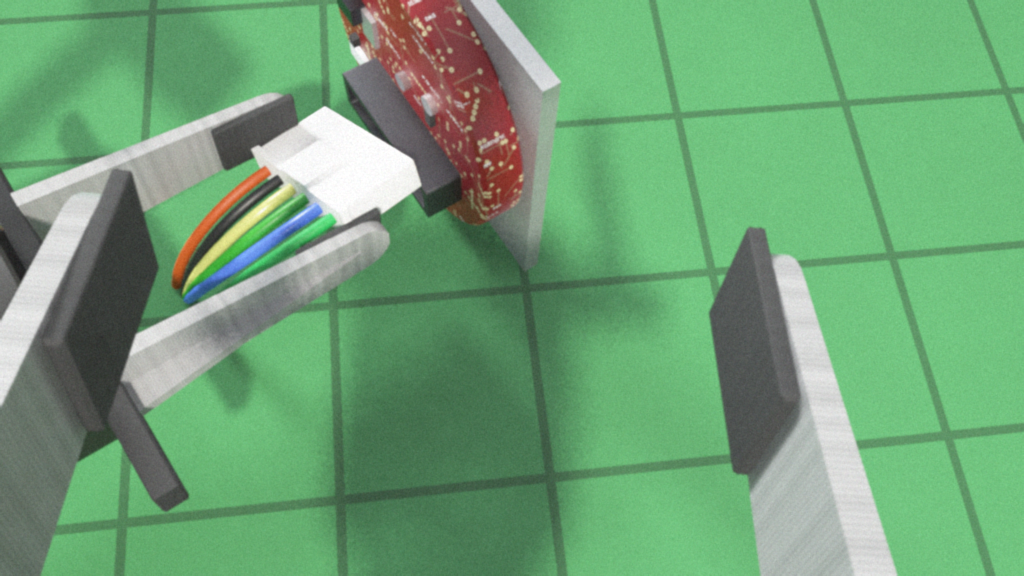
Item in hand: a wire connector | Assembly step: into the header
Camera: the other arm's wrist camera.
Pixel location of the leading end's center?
[371, 144]
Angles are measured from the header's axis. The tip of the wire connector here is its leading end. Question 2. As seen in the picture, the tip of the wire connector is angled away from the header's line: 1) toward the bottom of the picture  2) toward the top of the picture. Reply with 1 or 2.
2
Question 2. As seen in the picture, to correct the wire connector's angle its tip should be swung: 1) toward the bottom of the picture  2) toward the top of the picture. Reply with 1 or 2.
1
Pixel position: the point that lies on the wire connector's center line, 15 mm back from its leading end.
[324, 175]
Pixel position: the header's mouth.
[385, 145]
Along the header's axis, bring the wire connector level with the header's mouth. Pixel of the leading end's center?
[385, 137]
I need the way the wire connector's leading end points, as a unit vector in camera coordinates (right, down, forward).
[0.72, -0.58, 0.38]
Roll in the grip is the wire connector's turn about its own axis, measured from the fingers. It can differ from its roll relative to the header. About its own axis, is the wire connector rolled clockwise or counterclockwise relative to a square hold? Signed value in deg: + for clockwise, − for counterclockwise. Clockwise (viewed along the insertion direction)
-21
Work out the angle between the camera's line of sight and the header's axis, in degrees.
78
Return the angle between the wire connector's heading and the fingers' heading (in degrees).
8
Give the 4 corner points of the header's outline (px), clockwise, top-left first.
[346, 82], [422, 192], [424, 209], [350, 102]
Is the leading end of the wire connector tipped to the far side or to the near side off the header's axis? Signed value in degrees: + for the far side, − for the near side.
10
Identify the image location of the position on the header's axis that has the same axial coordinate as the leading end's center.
[371, 151]
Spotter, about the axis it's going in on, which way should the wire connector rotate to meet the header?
Clockwise
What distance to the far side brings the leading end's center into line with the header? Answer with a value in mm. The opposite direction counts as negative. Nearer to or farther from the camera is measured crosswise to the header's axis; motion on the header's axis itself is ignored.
4.5
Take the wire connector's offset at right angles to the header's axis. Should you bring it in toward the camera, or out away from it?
Out away from it
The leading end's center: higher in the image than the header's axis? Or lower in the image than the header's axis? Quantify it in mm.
1.7 mm higher
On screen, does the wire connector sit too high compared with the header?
Yes
